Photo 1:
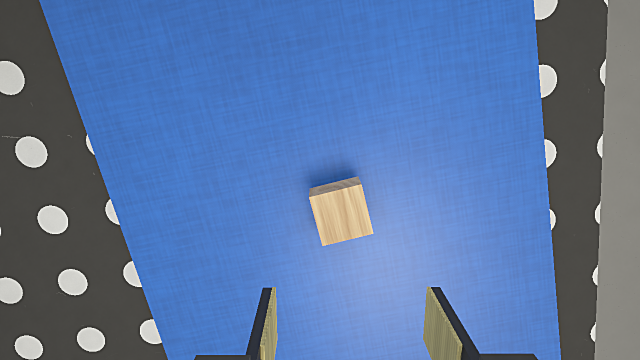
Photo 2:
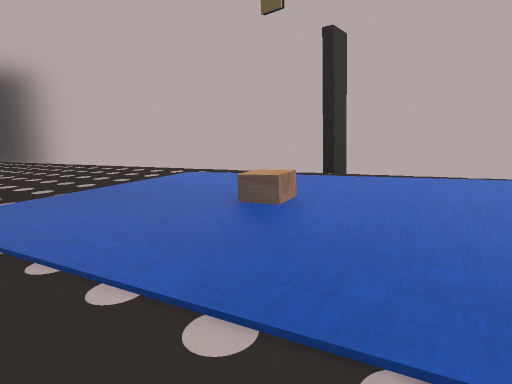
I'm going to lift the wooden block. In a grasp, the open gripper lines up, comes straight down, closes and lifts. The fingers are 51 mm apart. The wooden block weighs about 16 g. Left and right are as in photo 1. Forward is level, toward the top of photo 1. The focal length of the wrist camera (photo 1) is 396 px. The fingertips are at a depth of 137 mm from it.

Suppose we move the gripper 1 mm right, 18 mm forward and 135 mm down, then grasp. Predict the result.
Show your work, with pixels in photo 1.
Open fingertips: (297, 174) and (374, 174)
Their height above the table: 12 mm
Way in: clear.
The fingers overlap it by 10 mm from their tips.
They meet a corner or a slope.
That's too steep for friction to hold.
Answer: It slips out as the fingers close.
